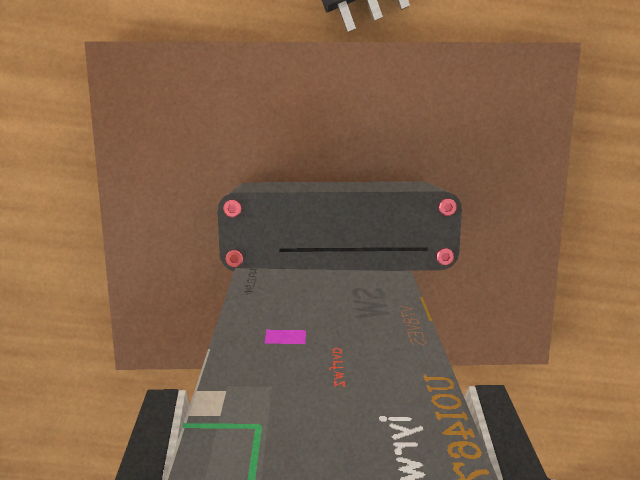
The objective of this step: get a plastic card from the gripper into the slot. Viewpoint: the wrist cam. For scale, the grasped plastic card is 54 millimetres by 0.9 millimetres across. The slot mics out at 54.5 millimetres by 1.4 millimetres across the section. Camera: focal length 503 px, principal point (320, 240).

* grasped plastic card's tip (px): (323, 270)
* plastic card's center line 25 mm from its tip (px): (325, 312)
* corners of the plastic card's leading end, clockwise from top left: (239, 267), (407, 270), (406, 273), (239, 270)
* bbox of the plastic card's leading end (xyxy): [239, 267, 407, 273]
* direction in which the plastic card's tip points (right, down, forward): [-0.01, -0.38, 0.92]
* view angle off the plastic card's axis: 25.9°
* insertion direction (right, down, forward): [-0.02, -0.21, 0.98]

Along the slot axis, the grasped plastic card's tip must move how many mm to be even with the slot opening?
Can't tell exactly when looking along the axis: about 23 to 42 mm. A side view would settle it.
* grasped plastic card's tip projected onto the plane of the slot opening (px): (321, 248)
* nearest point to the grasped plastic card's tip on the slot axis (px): (362, 272)

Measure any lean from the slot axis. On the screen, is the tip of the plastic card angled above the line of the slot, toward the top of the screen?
Yes

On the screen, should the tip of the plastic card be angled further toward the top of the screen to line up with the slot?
No

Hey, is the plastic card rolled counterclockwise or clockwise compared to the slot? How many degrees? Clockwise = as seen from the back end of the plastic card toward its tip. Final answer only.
1.4° clockwise

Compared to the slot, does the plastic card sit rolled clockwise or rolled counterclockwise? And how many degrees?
1.4° clockwise

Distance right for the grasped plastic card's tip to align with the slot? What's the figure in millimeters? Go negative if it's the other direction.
12.0

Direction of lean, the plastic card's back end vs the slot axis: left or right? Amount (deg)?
0.7° left

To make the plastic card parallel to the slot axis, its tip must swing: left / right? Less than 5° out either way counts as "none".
none

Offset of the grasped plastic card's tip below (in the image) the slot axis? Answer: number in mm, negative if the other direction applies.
-0.5

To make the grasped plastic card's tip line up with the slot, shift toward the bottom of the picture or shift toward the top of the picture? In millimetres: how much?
0.5 mm down
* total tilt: 10.1°
